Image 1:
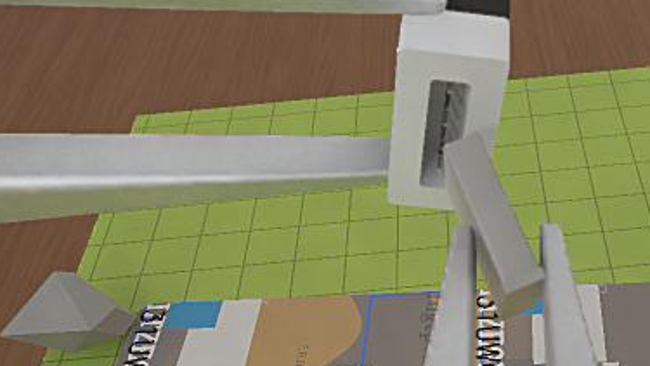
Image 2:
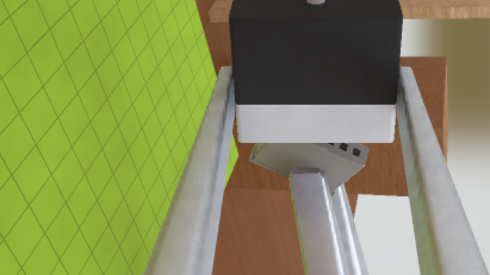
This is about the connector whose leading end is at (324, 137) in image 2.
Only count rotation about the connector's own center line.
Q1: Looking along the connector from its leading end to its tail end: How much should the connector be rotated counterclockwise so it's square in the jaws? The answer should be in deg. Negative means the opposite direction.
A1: -3
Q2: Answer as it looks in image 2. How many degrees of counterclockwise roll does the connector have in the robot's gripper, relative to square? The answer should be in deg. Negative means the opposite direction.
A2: +3
